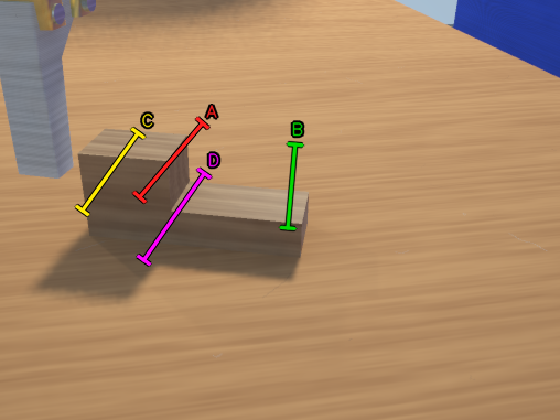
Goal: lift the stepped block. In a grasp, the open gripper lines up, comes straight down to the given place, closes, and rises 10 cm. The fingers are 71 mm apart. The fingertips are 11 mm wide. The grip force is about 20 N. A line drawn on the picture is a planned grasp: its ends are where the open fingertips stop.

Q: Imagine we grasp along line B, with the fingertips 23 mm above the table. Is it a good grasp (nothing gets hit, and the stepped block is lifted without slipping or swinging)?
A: No
